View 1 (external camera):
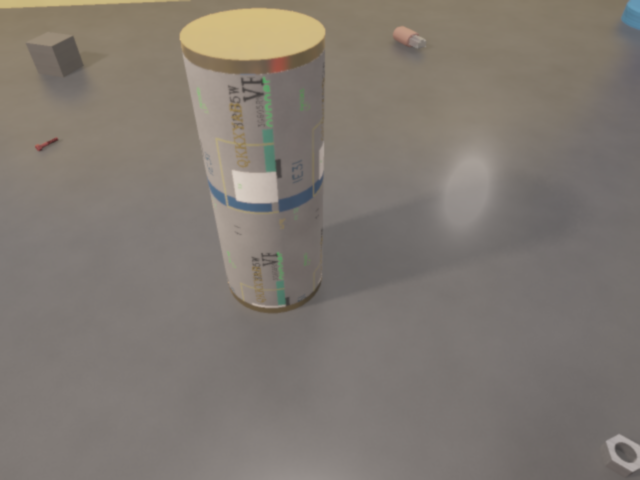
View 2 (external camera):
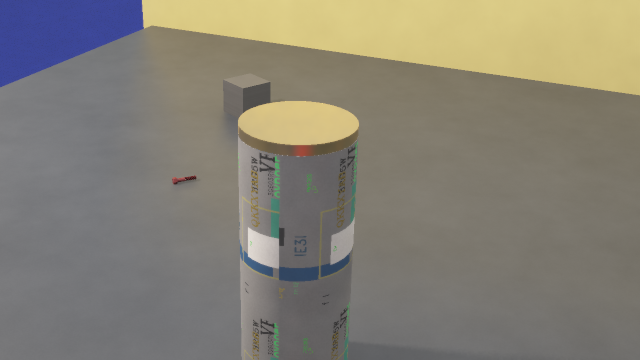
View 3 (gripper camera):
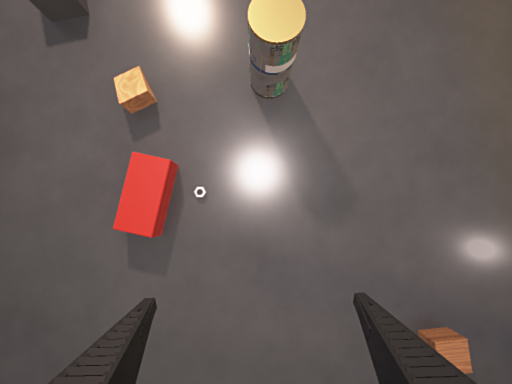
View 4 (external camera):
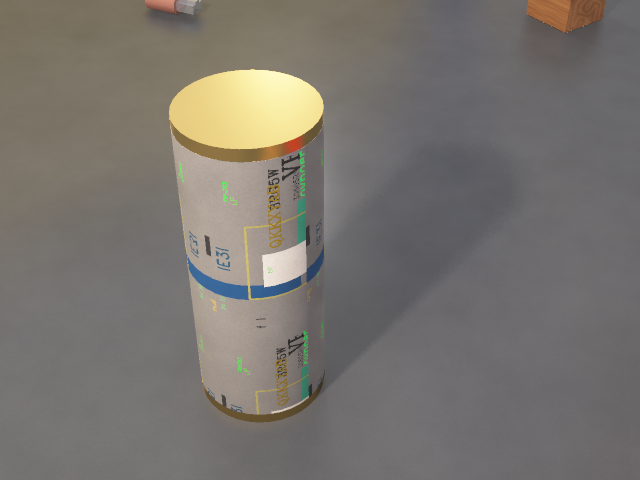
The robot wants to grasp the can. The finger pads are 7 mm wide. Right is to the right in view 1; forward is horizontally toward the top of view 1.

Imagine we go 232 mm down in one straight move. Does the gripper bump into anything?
No
